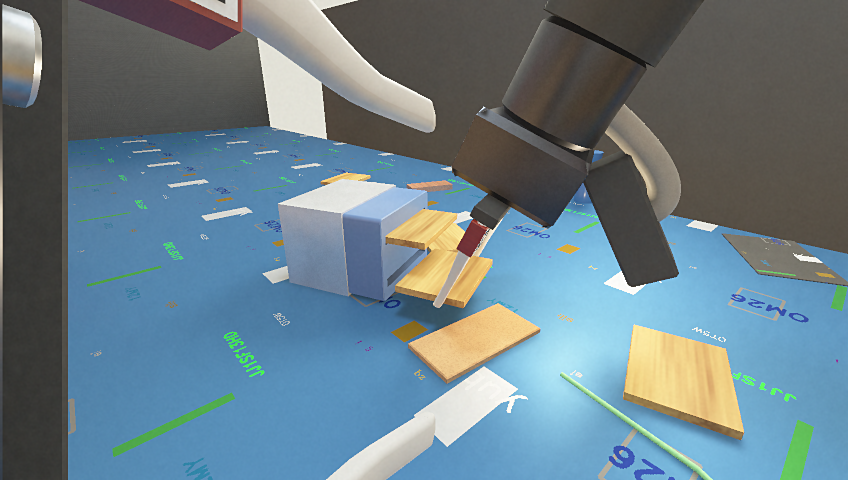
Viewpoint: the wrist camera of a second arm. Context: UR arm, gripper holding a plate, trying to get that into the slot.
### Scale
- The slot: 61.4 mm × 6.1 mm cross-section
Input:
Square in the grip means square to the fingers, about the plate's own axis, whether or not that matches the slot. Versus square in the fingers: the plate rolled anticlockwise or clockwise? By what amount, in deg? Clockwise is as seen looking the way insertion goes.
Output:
0°
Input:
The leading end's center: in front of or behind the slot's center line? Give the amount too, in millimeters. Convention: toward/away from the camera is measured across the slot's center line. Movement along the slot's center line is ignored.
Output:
15.6 mm in front
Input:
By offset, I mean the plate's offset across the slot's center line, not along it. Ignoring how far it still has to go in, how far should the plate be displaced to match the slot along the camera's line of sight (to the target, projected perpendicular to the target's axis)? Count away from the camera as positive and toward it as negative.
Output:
+15.6 mm
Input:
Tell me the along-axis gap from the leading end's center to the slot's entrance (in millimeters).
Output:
13.4
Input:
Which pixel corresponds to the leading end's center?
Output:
[416, 267]
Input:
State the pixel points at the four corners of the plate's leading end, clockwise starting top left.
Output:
[394, 285], [434, 248], [434, 253], [395, 291]
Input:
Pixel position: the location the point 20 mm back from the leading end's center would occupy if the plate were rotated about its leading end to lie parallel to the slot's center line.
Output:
[445, 273]
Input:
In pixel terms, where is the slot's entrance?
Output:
[407, 263]
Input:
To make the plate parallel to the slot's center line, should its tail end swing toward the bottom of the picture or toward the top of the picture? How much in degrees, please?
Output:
1° up
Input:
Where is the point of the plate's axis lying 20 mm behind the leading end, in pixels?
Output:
[444, 274]
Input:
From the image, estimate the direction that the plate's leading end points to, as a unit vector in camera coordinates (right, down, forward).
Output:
[-0.91, -0.17, 0.38]
